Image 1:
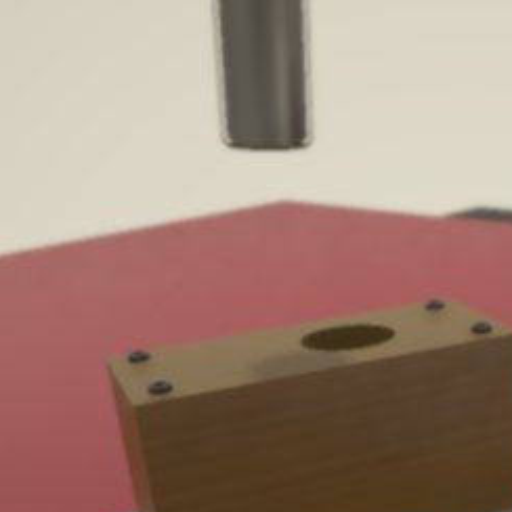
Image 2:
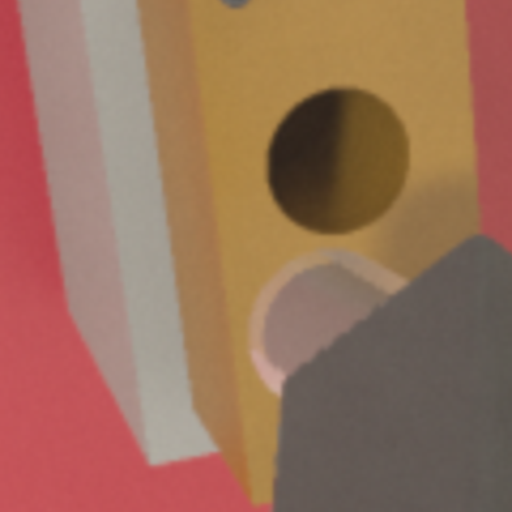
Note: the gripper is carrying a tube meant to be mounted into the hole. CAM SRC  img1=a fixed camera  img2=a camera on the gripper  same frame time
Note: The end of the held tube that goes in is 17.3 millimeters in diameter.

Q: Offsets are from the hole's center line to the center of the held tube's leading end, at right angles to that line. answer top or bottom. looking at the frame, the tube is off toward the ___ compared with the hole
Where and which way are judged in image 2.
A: bottom
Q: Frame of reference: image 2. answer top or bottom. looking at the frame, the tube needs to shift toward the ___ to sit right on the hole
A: top
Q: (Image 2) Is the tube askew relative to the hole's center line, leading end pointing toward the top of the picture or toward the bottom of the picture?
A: down
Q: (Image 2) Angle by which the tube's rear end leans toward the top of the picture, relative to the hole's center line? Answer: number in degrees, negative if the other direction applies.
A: +5
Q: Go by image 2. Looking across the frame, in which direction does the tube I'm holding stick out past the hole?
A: To the left.
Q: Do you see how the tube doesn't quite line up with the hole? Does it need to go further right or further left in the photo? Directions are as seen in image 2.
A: It needs to go further right.
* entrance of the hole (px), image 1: (347, 337)
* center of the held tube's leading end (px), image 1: (267, 145)
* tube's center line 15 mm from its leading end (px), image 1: (263, 59)
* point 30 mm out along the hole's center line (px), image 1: (329, 177)
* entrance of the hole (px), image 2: (338, 162)
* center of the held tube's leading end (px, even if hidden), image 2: (323, 327)
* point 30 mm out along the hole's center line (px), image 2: (417, 226)
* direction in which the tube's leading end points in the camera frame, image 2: [-0.30, -0.28, 0.91]
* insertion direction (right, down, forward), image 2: [-0.25, -0.36, 0.90]
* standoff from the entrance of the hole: 35 mm
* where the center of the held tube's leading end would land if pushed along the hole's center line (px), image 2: (242, 237)
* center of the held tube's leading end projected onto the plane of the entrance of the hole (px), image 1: (292, 329)
